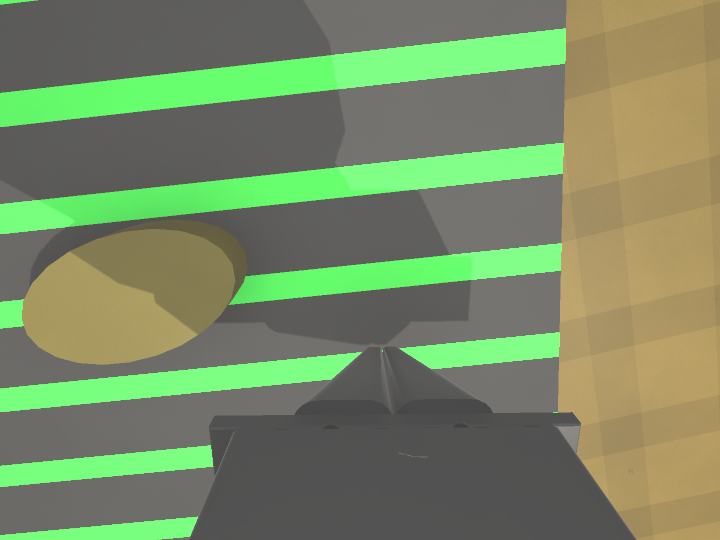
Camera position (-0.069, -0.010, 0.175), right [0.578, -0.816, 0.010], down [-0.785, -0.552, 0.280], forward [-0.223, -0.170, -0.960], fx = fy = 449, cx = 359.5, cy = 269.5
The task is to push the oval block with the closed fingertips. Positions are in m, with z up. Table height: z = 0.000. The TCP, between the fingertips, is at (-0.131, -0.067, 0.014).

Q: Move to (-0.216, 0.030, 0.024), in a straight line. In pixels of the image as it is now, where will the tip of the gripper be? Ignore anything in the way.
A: (49, 404)

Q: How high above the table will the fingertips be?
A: 0.024 m

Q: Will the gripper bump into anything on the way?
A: No.
